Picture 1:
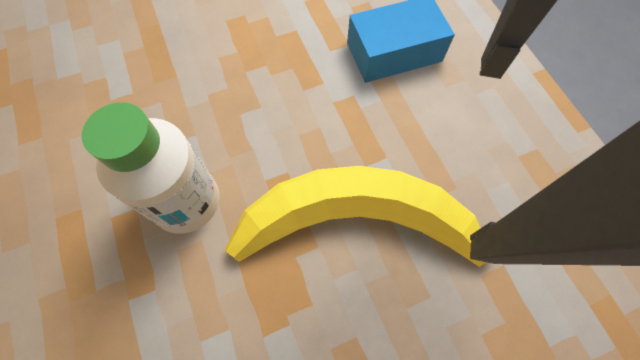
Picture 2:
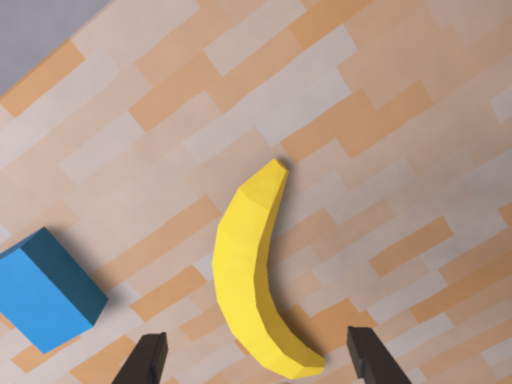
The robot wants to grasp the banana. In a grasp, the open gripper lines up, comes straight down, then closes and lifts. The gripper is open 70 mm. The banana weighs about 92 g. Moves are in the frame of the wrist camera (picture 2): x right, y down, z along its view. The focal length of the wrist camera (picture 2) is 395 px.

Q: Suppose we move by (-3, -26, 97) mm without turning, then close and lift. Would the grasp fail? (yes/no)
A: no

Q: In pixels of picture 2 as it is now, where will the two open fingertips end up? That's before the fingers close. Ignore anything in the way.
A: (196, 241) and (306, 238)

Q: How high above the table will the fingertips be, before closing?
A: 3 mm
